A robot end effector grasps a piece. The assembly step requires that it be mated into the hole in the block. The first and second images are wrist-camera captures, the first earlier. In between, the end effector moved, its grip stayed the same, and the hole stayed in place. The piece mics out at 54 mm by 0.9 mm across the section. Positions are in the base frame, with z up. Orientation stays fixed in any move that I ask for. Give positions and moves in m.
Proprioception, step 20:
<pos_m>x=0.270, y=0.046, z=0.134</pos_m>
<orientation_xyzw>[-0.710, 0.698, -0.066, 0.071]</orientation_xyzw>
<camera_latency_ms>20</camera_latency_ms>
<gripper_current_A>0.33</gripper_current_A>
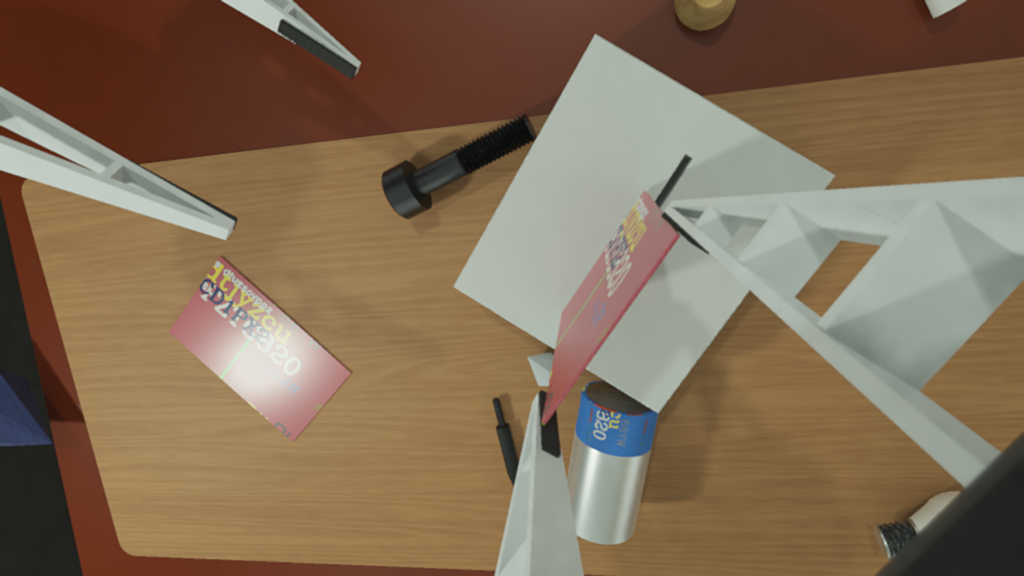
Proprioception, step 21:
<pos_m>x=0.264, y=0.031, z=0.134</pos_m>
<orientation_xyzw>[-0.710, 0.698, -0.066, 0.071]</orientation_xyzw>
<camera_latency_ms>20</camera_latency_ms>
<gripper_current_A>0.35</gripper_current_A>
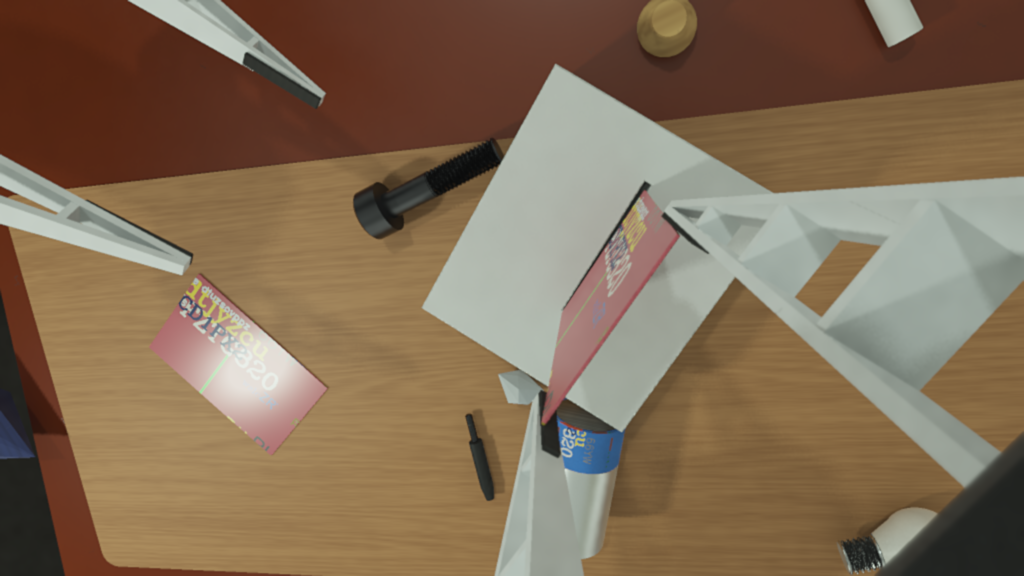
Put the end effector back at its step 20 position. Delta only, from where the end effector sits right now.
x=0.006, y=0.015, z=0.000

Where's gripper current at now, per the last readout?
0.35 A
